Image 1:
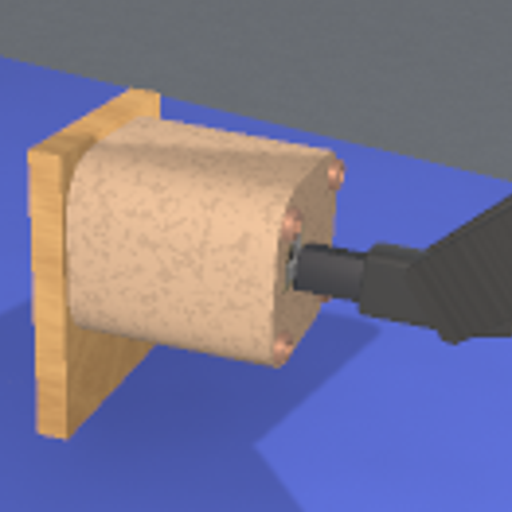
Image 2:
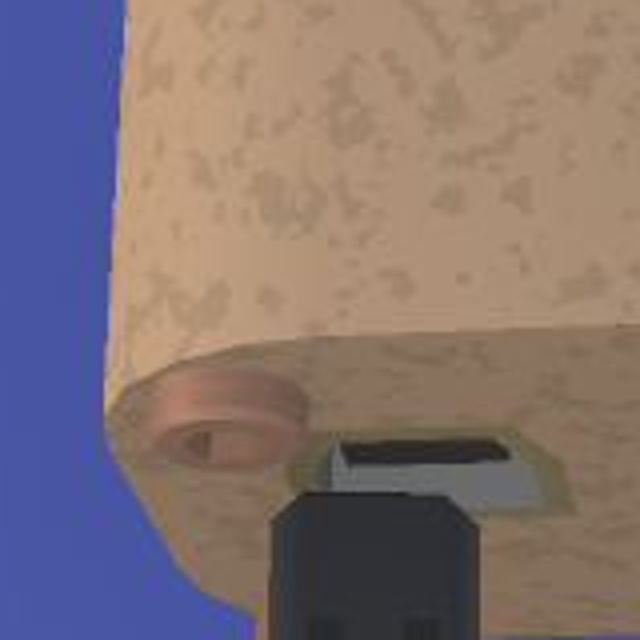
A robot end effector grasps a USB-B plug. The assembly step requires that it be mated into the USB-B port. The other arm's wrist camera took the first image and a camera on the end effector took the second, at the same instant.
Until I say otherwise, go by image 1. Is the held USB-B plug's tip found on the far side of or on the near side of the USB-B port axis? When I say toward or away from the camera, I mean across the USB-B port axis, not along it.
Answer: Near side

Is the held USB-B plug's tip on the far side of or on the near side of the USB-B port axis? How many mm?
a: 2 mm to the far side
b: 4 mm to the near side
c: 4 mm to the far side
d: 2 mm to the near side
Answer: d

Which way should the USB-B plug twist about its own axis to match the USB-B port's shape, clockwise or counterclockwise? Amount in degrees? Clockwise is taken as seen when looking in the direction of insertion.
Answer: Counterclockwise, 8 degrees

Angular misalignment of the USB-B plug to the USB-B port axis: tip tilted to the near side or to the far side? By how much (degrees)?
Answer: 0 degrees

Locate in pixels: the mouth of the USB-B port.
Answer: (294, 258)

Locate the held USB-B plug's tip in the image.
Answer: (300, 264)

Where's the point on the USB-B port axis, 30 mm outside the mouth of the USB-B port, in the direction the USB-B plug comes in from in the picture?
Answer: (459, 290)

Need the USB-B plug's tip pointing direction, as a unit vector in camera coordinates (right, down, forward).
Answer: [-0.98, -0.20, 0.09]

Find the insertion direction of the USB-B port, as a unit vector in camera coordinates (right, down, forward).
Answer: [-0.98, -0.20, 0.09]

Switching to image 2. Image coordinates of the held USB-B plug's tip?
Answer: (374, 522)

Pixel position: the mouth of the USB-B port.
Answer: (425, 474)

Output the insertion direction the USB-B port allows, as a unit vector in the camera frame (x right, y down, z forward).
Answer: [0.04, -0.81, 0.58]

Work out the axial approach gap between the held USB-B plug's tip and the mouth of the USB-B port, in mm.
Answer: 2 mm

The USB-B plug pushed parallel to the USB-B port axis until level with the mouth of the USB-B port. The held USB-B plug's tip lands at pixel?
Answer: (374, 477)

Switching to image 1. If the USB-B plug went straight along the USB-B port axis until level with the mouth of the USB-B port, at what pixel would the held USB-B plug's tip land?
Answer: (291, 262)
